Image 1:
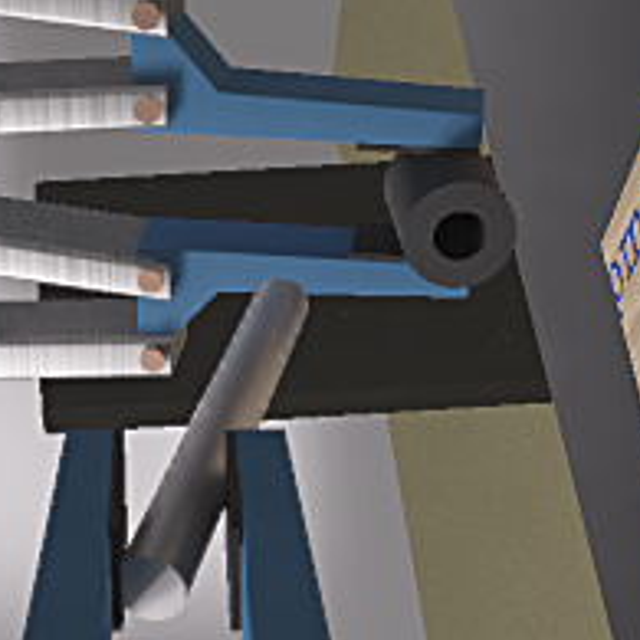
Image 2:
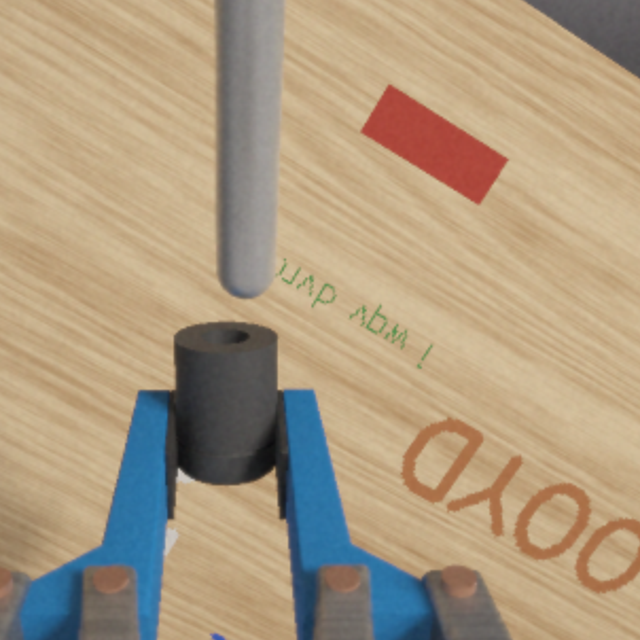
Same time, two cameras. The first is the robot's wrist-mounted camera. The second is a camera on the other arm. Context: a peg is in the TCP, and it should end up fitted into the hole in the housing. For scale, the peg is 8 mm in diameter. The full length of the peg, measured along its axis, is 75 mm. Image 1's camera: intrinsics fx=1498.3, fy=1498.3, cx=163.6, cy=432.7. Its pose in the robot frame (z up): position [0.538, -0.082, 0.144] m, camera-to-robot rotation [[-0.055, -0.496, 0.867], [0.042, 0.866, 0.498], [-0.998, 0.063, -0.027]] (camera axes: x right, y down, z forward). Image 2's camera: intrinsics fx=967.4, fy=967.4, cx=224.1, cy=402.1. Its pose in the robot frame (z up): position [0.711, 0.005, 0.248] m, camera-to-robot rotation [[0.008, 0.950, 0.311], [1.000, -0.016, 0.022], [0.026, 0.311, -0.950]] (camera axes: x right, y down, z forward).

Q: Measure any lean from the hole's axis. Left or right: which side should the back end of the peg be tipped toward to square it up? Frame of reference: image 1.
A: Right
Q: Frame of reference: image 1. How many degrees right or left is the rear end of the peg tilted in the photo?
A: 14° left.
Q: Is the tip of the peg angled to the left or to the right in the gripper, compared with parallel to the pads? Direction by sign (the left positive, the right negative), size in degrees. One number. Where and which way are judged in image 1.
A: -15
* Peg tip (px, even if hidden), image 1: (285, 294)
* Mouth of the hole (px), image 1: (459, 236)
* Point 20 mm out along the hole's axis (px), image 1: (483, 290)
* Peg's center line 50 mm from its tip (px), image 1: (205, 468)
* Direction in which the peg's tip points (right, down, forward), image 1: [0.26, -0.49, 0.83]
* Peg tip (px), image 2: (245, 295)
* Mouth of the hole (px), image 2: (225, 336)
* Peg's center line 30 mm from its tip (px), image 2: (248, 72)
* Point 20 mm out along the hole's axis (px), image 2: (225, 217)
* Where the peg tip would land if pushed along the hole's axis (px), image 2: (245, 395)
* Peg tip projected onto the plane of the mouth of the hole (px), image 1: (279, 254)
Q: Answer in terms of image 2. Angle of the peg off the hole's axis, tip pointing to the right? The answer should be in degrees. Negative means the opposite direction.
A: -1
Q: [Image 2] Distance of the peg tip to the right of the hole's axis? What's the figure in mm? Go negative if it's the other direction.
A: 3.0
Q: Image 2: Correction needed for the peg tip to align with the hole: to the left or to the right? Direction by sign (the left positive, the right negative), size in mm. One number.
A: 3.0
